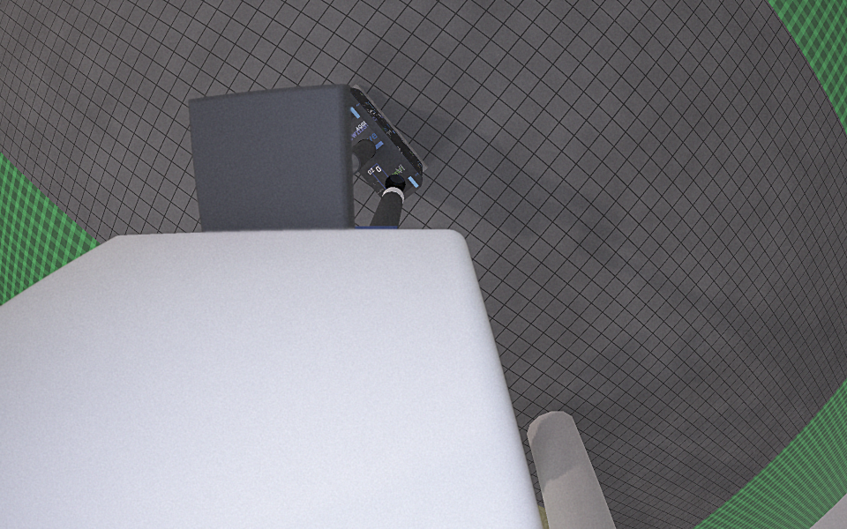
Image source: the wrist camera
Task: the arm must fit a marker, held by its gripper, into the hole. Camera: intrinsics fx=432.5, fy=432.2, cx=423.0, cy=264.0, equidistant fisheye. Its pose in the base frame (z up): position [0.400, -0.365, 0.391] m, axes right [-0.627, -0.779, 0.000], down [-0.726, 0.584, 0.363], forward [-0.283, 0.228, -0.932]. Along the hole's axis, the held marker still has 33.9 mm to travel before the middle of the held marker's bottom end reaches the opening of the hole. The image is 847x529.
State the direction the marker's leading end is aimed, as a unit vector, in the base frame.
[0.00, 0.00, -1.00]
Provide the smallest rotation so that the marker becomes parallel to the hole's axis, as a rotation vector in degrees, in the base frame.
[0, 0, 0]
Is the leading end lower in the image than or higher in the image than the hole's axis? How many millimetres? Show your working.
Leading end at [393, 197], hole at [395, 184]
Gap along the axis ≈ 33.9 mm
Pushed straight in, it lands at [396, 187]
Its miss has a component of 3.1 px down in the image
Scale that way ≈ 1.36 px/mm
Offset = 3.1 / 1.36 = 2.3 mm
Answer: Lower, 2.3 mm
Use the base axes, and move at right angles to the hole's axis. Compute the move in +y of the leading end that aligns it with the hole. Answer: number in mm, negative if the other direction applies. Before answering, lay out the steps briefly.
Move right ≈ -0.8 mm, along [-0.63, -0.78, 0.00]
Move down in the image ≈ -2.3 mm, along [-0.78, 0.63, 0.00]
y: -0.8 × -0.78 + -2.3 × 0.63 = -0.8 mm
Answer: -0.8
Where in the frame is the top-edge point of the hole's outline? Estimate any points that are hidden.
[395, 174]
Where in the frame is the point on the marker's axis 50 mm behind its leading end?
[386, 217]
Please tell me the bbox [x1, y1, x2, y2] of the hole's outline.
[384, 174, 405, 194]
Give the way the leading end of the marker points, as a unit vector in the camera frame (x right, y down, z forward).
[0.00, -0.36, 0.93]
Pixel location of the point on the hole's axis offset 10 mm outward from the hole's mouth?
[394, 186]
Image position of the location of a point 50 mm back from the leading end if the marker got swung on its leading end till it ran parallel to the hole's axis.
[386, 217]
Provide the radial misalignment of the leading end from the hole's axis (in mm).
2.4 mm
